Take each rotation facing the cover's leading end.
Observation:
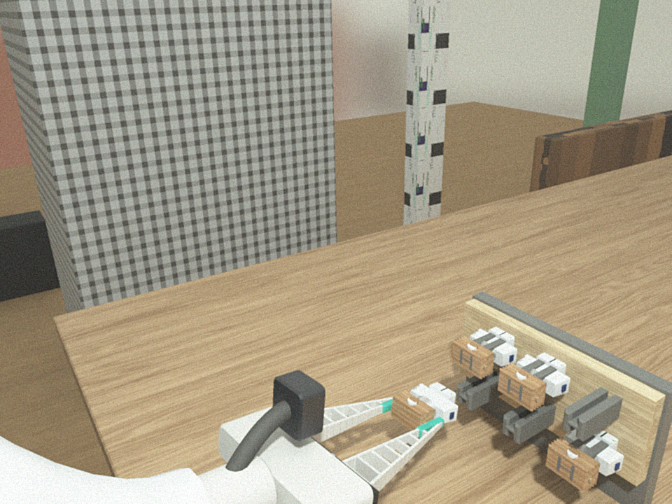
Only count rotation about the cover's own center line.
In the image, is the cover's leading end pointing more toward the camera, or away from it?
away
